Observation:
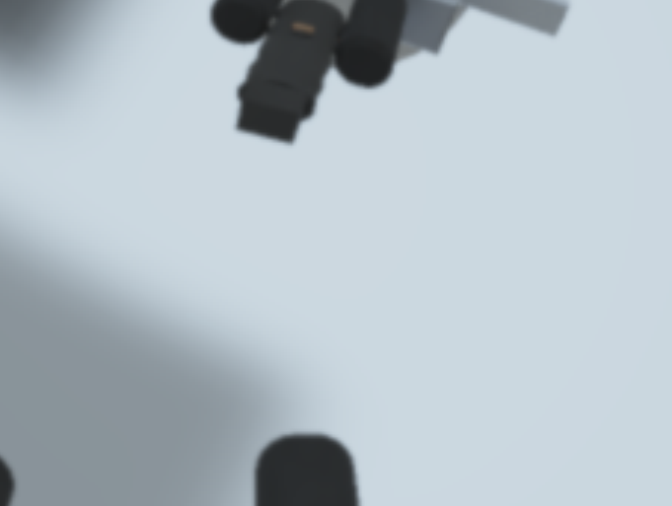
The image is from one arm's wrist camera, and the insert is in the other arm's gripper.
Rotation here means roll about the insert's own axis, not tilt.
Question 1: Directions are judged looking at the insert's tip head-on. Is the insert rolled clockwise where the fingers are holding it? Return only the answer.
no
